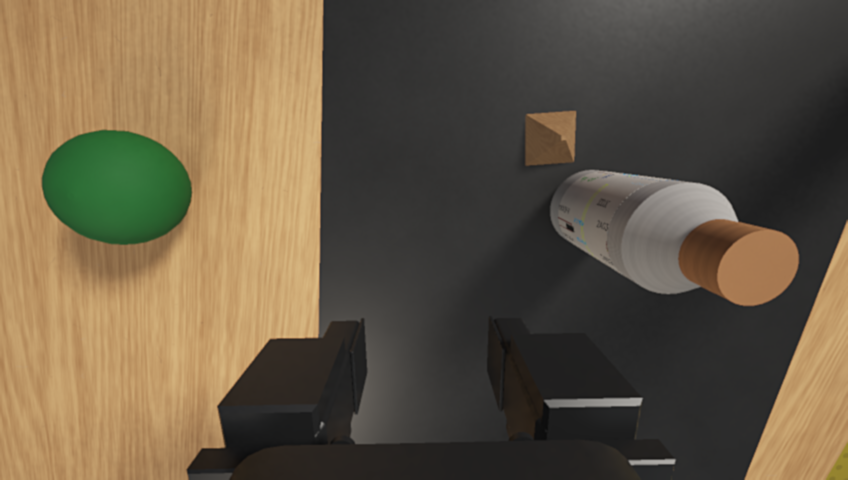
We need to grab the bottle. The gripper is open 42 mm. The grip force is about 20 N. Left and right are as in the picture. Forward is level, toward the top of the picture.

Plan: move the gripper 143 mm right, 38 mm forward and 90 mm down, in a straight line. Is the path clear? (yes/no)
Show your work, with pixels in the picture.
Path of the gripper's tip: (426, 344) to (675, 198)
Height above the table: 137 mm to 46 mm
After 72 mm, a finger hits the bottle at (698, 260).
Answer: no

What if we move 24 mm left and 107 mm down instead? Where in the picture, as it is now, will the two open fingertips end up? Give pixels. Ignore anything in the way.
(353, 254) and (418, 253)

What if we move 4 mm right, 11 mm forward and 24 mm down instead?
(384, 287) and (488, 286)

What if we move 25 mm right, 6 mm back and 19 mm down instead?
(435, 333) and (540, 331)

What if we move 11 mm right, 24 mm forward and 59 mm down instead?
(404, 236) and (490, 235)

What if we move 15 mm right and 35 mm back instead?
(411, 429) and (524, 427)

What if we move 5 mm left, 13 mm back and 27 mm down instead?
(365, 337) and (463, 335)

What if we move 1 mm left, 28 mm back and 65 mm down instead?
(384, 326) and (462, 324)

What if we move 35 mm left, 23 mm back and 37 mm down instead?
(302, 347) and (394, 345)
